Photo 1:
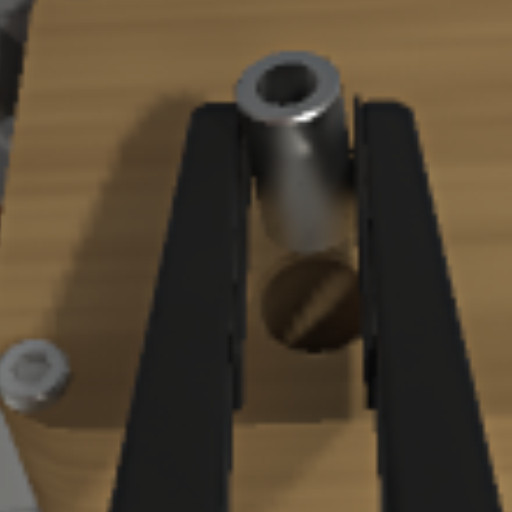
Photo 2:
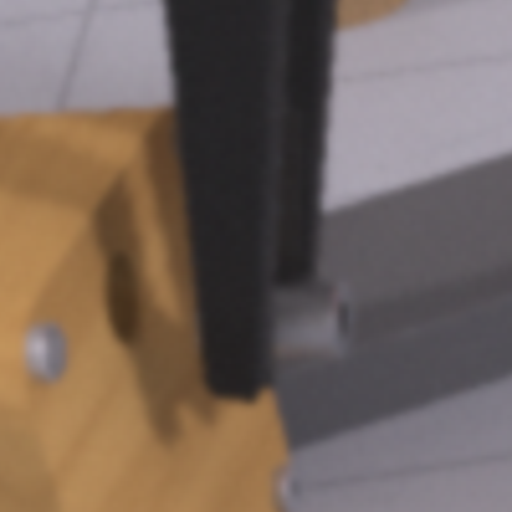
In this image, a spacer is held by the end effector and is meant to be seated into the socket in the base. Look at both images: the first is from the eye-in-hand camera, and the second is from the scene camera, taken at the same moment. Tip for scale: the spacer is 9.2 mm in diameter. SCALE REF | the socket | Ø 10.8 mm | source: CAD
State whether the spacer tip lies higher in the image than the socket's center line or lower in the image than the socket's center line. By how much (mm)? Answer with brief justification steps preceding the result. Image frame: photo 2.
Tip at (204, 317), socket at (126, 296)
Gap along the axis ≈ 8.9 mm
Pushed straight in, it lands at (133, 320)
Its miss has a component of 24.3 px down in the image
Scale that way ≈ 8.37 px/mm
Offset = 24.3 / 8.37 = 2.9 mm
Answer: Lower, 2.9 mm
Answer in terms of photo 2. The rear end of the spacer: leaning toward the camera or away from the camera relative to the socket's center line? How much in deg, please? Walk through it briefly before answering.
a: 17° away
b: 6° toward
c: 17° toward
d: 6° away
If it were straight, the spacer would be seen about 68° from end-on
It's seen about 74° from end-on
Its rear end leans 74 - 68 = 6° away from the camera, so its tip points toward the camera
Answer: d
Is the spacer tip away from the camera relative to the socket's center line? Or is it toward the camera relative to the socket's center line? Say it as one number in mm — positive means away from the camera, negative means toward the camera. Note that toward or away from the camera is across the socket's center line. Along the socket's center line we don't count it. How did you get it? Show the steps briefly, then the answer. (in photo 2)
Photo 2: tip at (204, 317), socket at (126, 296)
Photo 1: tip at (311, 215), socket at (316, 300)
Let g be the gap along the axis, d the offset away from photo 2's camera, and s the offset downward in photo 2
s ≈ 2.9 mm
In photo 2 it looks 8.8 mm out along the axis: 0.92 g + 0.39 d = 8.8
In photo 1 it looks 0.3 mm across the axis (right is positive): -0.83 d + 0.56 s = 0.3
Solving: g = 8.9 mm, d = 1.6 mm
Answer: 1.6
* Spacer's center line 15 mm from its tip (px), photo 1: (289, 97)
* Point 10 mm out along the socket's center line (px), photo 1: (310, 237)
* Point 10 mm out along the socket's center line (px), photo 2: (207, 292)
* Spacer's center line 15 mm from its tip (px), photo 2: (330, 318)
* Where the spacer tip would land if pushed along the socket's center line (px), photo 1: (316, 271)
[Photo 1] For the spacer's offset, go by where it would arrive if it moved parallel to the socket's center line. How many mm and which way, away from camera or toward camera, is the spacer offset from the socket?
3.3 mm away from the camera.
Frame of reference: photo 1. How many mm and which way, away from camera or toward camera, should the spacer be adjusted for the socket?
3.3 mm toward the camera.
